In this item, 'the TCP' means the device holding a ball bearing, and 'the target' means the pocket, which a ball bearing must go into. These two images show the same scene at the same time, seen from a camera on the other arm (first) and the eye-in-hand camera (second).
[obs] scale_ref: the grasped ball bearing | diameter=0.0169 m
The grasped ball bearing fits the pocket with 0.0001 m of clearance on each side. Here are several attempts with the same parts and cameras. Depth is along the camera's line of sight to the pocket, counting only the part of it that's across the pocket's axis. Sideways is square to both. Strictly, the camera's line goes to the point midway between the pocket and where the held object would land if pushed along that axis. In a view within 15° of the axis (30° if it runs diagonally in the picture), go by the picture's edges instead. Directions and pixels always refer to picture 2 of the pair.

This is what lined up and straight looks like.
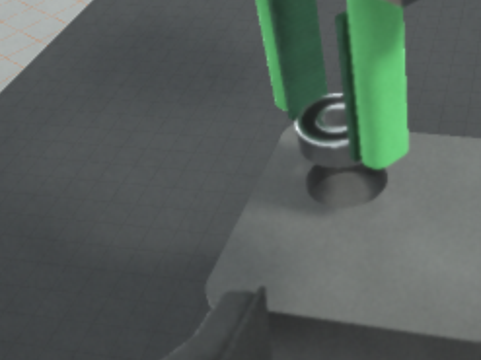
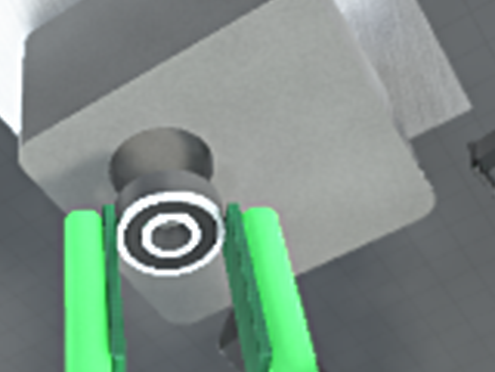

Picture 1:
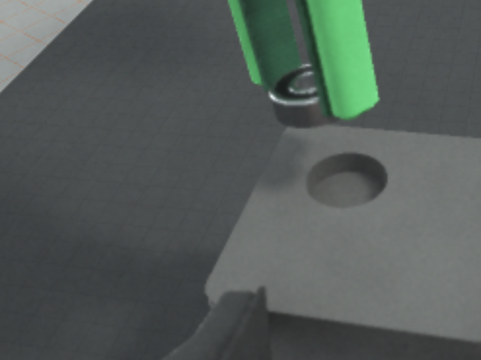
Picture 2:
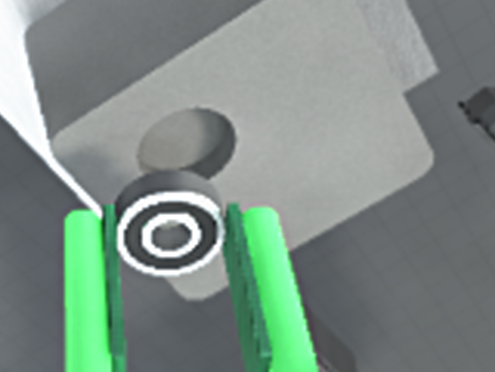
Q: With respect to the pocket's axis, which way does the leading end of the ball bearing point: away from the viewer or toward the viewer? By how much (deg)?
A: 4 deg away
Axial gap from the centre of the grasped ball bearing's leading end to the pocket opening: 15.0 mm
